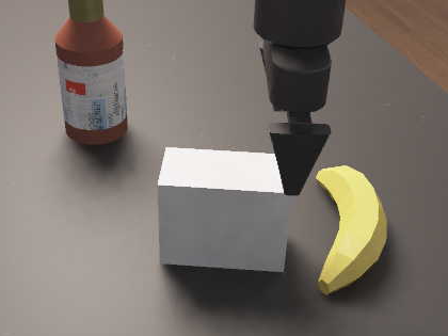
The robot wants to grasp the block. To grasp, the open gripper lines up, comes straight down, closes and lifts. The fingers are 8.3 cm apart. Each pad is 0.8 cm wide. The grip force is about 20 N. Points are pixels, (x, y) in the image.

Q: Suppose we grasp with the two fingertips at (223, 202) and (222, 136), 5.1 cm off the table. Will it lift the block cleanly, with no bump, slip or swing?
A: No.
